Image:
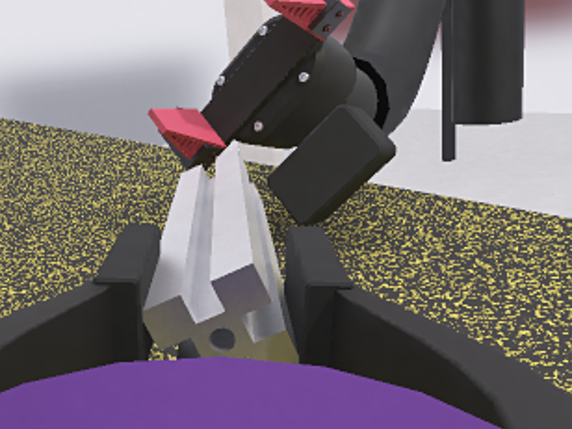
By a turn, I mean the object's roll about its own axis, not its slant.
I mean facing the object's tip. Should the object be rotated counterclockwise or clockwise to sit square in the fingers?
Counterclockwise

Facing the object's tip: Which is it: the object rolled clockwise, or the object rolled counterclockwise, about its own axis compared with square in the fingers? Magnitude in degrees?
26 deg clockwise

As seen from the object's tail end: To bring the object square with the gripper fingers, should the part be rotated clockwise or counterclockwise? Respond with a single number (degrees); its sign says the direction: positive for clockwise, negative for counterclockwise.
+26
